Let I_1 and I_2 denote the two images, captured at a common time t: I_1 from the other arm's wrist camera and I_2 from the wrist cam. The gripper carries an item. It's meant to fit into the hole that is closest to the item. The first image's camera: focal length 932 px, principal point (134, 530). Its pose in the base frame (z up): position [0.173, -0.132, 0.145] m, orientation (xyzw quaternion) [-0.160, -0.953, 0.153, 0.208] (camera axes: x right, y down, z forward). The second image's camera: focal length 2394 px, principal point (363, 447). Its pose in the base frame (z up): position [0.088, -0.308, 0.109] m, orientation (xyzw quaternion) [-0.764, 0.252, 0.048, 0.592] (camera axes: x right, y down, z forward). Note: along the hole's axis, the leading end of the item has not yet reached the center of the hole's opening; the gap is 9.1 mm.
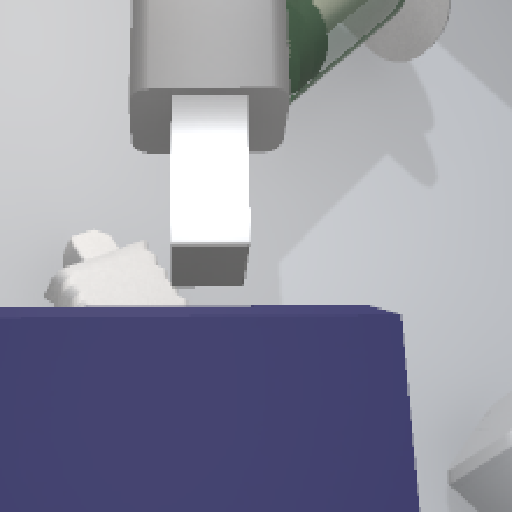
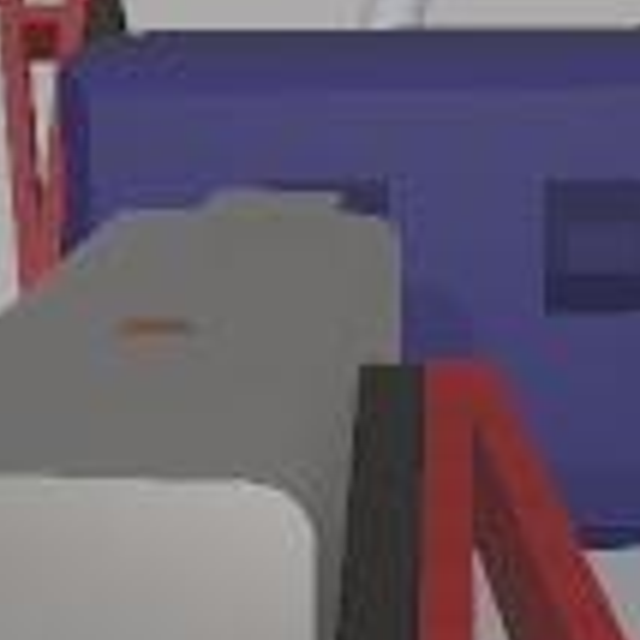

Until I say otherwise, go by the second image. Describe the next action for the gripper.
Move the item 2.1 mm to the right and 1.2 mm toward the bottom of the picture. Then guide it straight in.
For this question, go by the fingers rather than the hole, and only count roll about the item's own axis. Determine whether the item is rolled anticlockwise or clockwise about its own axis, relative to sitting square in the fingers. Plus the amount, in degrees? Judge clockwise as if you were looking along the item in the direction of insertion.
0 deg
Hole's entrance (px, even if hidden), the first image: (188, 359)
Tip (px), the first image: (208, 267)
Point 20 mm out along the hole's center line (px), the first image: (184, 178)
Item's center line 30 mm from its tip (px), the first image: (207, 16)
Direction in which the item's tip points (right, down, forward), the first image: [-0.02, 0.96, -0.28]
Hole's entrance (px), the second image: (323, 249)
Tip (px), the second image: (280, 251)
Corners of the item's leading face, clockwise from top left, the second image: (219, 187), (343, 190), (341, 313), (218, 310)
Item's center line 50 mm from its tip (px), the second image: (161, 444)
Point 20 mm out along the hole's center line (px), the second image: (303, 303)
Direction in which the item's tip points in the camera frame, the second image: [0.06, -0.23, 0.97]
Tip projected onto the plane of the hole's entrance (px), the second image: (290, 229)
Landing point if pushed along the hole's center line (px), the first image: (211, 352)
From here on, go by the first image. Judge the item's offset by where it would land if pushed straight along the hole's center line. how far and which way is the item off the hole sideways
2.1 mm right
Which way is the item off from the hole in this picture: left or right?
right
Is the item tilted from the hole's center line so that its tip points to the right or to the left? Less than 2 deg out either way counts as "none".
none
